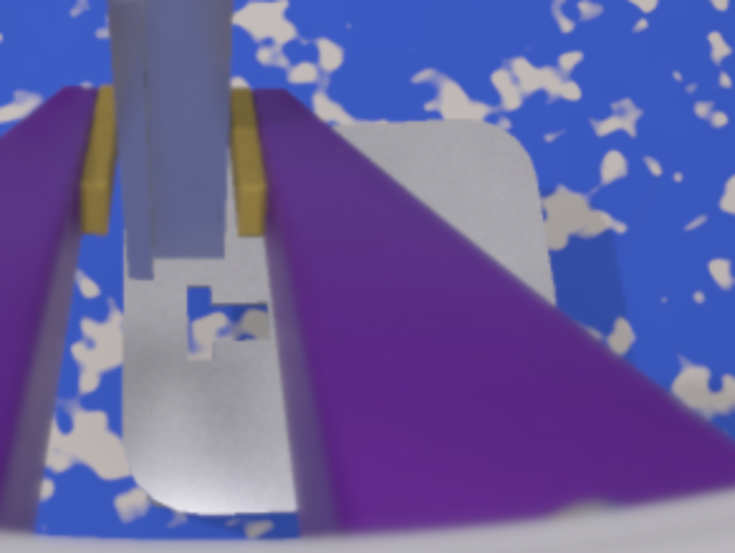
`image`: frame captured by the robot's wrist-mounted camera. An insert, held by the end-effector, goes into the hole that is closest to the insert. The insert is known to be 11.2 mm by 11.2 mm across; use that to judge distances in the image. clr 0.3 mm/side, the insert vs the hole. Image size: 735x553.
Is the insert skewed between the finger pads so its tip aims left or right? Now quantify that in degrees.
Right, 1 deg
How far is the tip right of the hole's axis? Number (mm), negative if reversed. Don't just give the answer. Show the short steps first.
Tip at [177, 242], hole at [228, 321]
Gap along the axis ≈ 36.8 mm
Pushed straight in, it lands at [175, 315]
Its miss has a component of 53.1 px left
Scale that way ≈ 6.86 px/mm
Offset = 53.1 / 6.86 = 7.7 mm
=> -7.7
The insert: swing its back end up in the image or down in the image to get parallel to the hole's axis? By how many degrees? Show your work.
Tip at [177, 242]
30 mm back along its center line: [174, 95]
If it were straight, that would be at [179, 153]
The difference has a component of 61.8 px up in the image
At about 8.91 px/mm, that's 61.8 / 8.91 = 6.9 mm
Its back end leans asin(6.9 / 30) = 13° that way, so its tip points down in the image
=> Down, 13 deg
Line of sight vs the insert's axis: 31 deg
